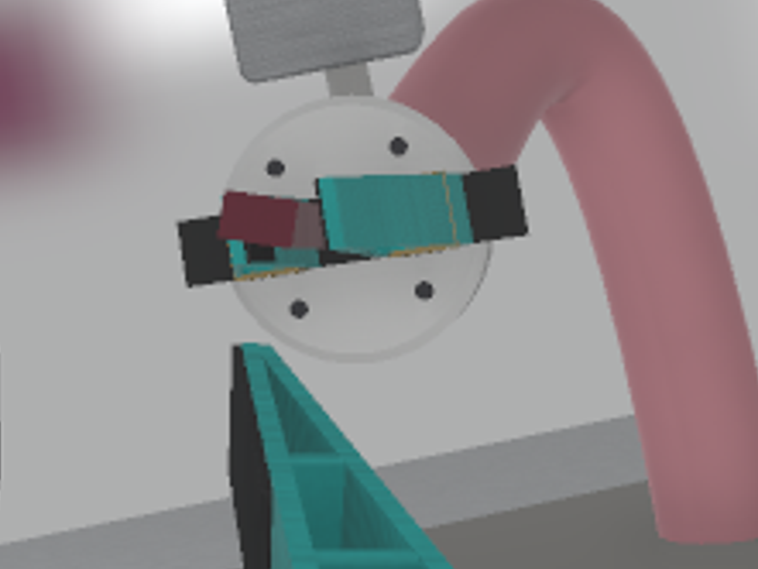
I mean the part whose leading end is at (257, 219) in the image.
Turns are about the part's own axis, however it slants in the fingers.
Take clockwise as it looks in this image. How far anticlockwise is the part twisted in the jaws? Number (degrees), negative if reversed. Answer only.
-18.0
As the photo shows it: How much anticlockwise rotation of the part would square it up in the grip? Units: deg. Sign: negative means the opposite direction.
18.0
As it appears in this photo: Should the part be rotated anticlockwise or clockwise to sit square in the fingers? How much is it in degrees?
Anticlockwise, 18.0°
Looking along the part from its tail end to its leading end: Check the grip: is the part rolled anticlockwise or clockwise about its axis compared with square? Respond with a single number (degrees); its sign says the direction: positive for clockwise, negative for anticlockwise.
-18.0
